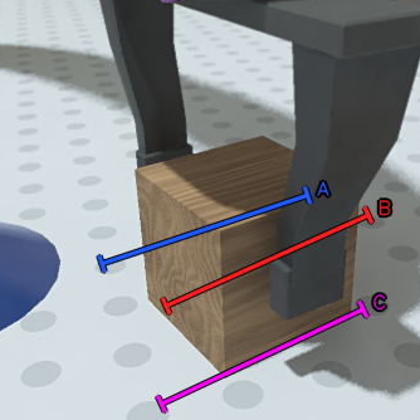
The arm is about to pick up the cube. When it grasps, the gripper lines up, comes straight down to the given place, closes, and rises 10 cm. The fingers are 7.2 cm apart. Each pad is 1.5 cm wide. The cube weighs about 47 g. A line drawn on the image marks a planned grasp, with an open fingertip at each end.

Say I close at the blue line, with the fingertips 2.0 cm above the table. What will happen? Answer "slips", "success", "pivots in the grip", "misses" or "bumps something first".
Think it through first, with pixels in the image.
Open fingertips: [101, 263] and [307, 195]
Way in: clear.
The fingers overlap it by 2.3 cm from their tips.
Width at the pads: 4.2 cm
Once gripped, the pads press on it head-on.
Weight: about 47 g
Center of mass: [245, 246], 1.8 cm horizontally from the middle of where it's gripped
The pads can hold that.
Answer: success
